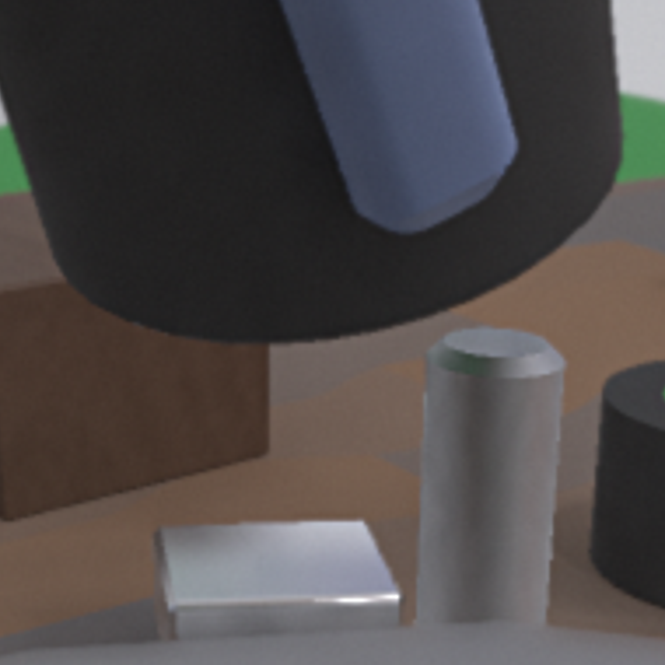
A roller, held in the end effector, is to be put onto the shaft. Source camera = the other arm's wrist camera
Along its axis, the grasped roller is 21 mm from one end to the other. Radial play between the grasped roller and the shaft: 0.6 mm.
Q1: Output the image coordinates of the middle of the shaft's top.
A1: [496, 342]

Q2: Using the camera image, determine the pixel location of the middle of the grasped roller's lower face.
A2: [336, 186]

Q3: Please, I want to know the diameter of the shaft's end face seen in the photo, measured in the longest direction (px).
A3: 107 px

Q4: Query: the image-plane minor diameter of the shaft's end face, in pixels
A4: 28 px

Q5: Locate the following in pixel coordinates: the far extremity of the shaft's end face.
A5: [494, 328]

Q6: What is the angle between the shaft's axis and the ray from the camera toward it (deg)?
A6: 75 degrees

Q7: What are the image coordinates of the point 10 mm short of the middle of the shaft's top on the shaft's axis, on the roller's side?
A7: [504, 189]

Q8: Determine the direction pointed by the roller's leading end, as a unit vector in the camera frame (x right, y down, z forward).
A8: [0.14, 0.68, 0.72]

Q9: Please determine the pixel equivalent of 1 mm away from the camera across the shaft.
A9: 4.0

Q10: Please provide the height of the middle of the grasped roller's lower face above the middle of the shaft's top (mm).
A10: 11 mm

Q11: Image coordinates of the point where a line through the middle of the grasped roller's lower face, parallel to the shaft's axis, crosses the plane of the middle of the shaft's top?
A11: [333, 356]

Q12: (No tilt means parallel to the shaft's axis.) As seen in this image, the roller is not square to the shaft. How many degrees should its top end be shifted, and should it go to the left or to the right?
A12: 11 degrees, to the right

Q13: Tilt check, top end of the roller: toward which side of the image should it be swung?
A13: Right

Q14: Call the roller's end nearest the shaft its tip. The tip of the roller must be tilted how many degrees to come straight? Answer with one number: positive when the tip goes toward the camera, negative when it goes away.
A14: +18°

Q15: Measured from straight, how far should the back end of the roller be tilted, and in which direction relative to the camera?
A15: 18°, away from the camera

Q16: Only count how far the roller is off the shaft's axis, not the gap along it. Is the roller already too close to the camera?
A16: Yes

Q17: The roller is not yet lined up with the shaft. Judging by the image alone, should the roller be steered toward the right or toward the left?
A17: Toward the right

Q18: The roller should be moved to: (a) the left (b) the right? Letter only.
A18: b
